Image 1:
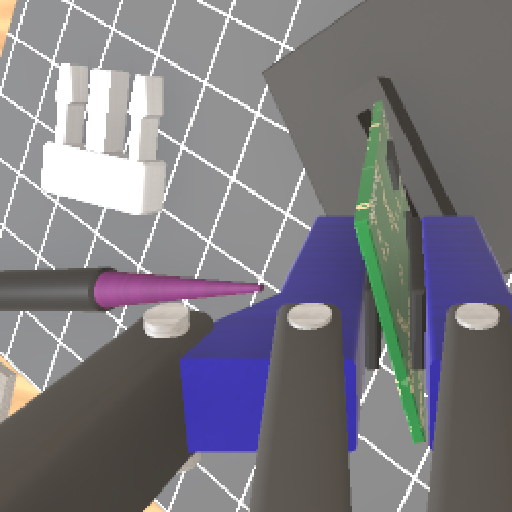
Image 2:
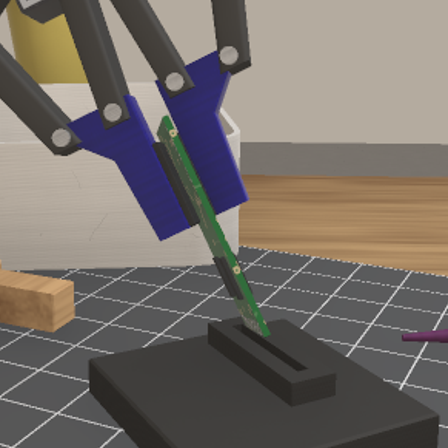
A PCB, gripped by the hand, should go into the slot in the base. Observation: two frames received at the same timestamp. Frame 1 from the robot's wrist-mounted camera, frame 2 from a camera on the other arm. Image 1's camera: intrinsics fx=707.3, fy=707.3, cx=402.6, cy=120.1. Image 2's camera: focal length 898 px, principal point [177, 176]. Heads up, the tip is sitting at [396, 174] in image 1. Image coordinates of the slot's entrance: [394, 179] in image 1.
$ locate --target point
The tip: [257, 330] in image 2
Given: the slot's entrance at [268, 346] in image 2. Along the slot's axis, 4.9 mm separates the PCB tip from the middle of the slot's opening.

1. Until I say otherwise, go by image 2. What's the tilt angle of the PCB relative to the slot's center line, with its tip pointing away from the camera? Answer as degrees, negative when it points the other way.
-13
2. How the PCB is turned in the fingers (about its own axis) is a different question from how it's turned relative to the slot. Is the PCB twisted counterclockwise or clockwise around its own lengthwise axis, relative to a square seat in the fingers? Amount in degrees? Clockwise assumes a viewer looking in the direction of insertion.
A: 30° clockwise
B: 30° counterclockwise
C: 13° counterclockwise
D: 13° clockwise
C
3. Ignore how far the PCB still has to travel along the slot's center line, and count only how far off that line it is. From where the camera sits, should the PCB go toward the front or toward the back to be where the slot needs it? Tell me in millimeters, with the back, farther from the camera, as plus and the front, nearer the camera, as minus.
+1.9 mm
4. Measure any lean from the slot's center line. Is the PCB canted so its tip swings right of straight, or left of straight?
Right
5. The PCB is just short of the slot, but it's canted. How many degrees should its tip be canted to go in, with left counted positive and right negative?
+26°
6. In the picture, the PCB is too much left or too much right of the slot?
Too much left
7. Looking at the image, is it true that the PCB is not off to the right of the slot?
Yes
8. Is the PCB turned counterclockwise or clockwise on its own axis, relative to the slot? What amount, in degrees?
Clockwise, 19°
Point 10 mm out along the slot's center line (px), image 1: [371, 184]
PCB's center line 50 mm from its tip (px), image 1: [392, 301]
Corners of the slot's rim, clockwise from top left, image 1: [356, 115], [368, 107], [434, 247], [422, 254]
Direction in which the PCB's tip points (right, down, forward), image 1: [0.00, -0.26, 0.97]
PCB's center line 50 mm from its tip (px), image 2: [175, 154]
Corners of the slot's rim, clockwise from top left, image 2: [231, 325], [241, 323], [308, 368], [297, 371]
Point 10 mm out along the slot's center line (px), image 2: [268, 309]
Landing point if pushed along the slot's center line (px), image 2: [257, 348]
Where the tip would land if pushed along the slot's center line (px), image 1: [407, 172]
